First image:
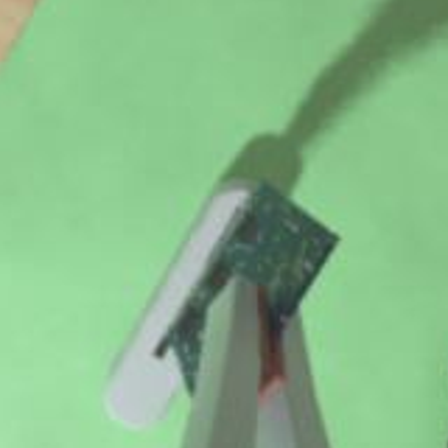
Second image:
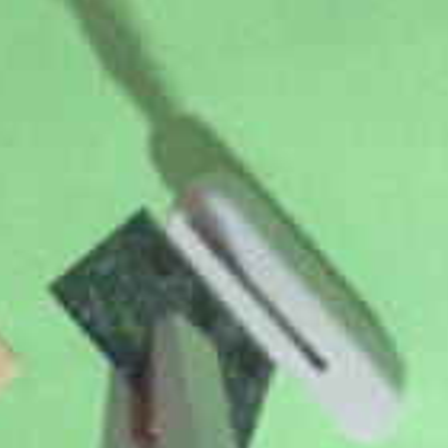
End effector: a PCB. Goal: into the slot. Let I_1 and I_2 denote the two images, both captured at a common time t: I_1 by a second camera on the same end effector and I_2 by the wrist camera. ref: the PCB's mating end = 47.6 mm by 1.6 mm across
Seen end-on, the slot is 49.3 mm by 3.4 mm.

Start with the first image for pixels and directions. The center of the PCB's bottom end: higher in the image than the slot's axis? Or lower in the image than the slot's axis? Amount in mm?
Higher, 10.3 mm
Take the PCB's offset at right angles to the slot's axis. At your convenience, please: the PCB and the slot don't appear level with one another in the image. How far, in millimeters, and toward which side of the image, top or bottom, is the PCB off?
Toward the top, 10.3 mm
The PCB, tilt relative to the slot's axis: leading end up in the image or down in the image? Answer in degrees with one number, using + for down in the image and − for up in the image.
-4
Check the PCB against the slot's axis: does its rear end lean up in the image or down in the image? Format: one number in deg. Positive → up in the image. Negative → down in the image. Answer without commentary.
-4
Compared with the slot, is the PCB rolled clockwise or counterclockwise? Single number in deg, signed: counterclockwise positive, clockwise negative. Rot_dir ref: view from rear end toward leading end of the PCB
-2
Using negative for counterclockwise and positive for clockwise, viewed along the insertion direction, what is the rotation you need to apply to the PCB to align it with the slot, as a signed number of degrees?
-2°
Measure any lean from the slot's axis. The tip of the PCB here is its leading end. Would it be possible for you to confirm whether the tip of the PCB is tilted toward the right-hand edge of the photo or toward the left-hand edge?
It is tilted toward the left-hand edge.
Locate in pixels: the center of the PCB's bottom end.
(214, 256)
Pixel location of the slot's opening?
(199, 284)
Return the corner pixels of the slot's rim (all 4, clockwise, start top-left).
(237, 204), (248, 210), (161, 360), (151, 355)
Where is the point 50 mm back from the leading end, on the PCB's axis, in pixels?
(257, 320)
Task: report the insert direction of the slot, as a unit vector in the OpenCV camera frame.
[-0.09, -0.12, 0.99]
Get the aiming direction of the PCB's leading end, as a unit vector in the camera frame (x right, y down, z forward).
[-0.20, -0.19, 0.96]
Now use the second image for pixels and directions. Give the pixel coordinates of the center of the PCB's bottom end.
(208, 286)
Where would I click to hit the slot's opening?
(258, 296)
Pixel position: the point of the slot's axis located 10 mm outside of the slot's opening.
(248, 312)
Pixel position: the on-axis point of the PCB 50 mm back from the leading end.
(158, 366)
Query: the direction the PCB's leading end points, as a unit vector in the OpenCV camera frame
[0.25, -0.23, 0.94]
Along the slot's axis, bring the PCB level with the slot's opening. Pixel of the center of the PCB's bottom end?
(223, 267)
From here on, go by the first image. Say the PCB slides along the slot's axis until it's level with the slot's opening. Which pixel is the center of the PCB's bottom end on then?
(212, 247)
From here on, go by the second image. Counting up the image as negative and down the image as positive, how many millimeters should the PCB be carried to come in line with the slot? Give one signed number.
+6.2 mm
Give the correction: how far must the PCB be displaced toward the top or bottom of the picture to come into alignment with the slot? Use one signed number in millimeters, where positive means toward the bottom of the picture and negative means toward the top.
+6.2 mm
